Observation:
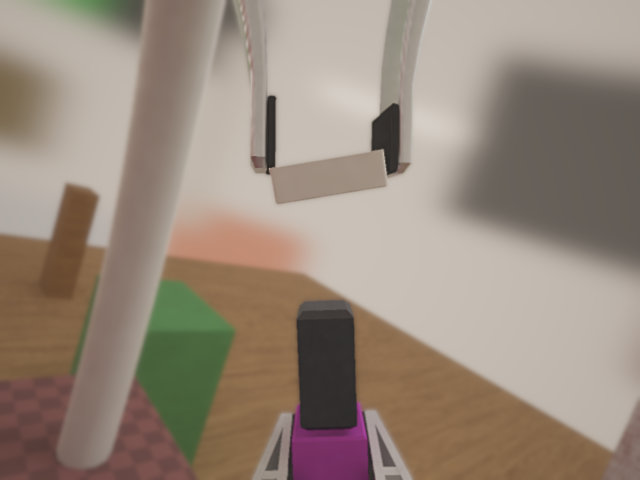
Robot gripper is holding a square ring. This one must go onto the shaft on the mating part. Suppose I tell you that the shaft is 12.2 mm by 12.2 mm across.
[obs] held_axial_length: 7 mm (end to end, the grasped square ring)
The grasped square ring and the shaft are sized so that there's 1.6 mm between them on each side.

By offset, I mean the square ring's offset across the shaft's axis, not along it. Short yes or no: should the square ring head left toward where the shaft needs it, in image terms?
Yes
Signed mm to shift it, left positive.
1.9 mm
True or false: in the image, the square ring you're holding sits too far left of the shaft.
False
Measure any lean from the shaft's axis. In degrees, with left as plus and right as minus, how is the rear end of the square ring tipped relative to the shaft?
+7.1°
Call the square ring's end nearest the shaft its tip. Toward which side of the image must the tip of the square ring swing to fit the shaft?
Left
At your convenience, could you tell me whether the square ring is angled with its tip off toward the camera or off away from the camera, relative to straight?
Away
